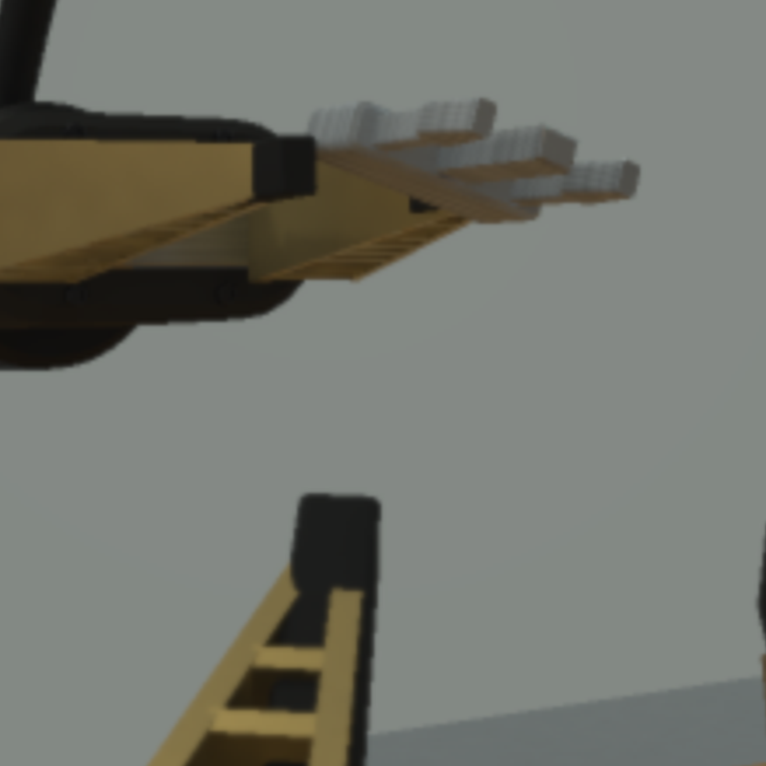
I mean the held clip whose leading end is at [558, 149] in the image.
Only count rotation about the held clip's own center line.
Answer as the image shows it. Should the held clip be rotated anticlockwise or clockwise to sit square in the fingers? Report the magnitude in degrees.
17° anticlockwise
